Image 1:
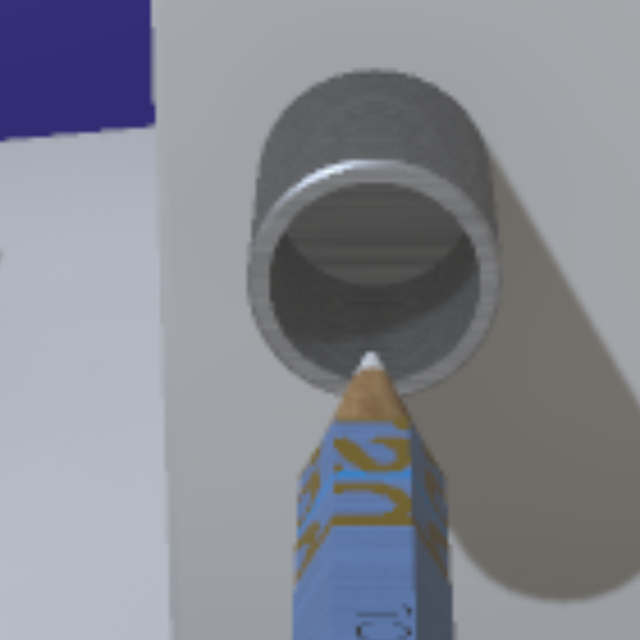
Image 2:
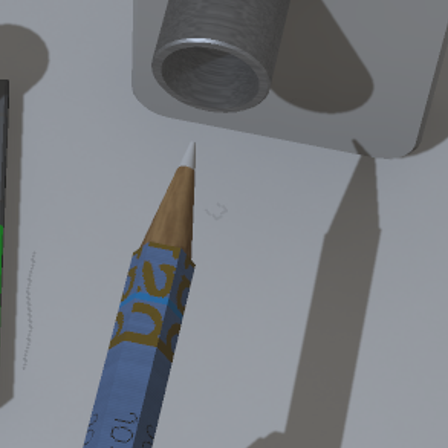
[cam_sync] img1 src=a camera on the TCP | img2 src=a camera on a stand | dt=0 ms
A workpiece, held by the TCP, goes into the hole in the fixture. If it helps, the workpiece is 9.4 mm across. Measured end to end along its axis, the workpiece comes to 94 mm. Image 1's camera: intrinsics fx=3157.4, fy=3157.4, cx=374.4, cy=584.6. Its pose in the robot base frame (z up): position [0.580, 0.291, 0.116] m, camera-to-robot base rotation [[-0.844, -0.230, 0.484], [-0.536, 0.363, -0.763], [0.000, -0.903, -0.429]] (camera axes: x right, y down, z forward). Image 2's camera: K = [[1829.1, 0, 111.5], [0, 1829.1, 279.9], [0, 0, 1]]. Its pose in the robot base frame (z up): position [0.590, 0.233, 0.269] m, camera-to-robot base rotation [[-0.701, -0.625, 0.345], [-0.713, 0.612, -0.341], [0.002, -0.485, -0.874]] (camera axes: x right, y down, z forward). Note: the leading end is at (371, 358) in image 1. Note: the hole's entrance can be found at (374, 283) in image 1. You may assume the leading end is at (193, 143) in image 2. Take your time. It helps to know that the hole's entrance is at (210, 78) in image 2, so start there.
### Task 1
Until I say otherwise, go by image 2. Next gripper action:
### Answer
It's lined up and straight, so slide it straight in.
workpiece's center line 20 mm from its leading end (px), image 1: (372, 472)
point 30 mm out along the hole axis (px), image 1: (374, 443)
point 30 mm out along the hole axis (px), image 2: (168, 241)
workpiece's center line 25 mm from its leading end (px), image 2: (158, 283)
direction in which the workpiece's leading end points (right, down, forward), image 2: [0.22, -0.85, 0.47]
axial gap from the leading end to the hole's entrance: 0.0114 m
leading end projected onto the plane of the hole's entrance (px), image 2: (208, 83)
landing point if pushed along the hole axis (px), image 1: (371, 301)
